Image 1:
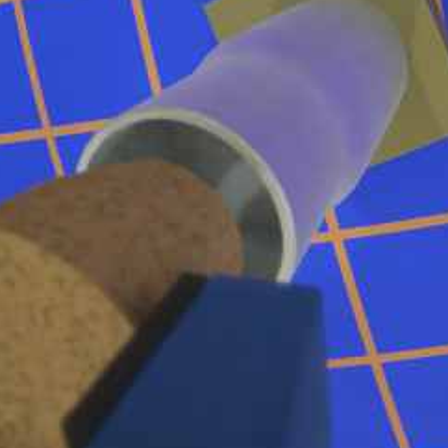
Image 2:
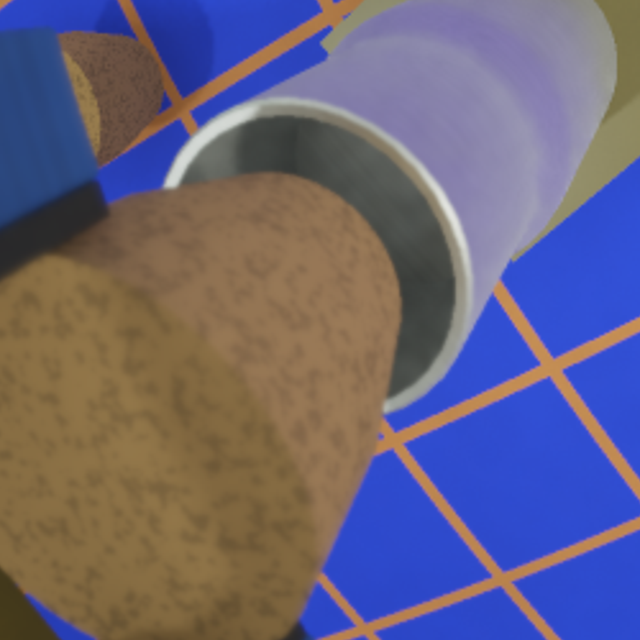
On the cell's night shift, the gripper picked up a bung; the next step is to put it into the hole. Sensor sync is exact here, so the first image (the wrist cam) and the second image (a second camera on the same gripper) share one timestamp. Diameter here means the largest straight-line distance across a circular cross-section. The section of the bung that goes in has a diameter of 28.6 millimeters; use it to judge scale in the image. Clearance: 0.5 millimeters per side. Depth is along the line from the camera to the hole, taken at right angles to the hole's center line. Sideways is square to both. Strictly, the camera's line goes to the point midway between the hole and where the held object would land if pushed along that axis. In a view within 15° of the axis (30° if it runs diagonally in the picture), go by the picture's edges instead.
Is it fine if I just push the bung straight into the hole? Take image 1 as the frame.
Yes. It's lined up and straight, so push it straight in.
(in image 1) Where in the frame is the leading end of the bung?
(163, 240)
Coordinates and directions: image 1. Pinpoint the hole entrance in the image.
(177, 227)
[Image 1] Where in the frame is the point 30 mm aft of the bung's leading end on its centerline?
(47, 359)
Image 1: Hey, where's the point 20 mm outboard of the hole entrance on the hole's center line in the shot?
(111, 294)
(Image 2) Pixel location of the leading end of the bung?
(287, 288)
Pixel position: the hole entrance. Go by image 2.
(304, 269)
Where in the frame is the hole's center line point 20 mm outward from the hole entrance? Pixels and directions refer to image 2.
(214, 358)
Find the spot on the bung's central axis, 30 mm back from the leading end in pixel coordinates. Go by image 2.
(127, 448)
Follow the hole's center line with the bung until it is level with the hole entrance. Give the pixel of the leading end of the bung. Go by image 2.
(304, 270)
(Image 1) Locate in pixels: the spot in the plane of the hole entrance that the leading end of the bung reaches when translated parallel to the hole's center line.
(176, 226)
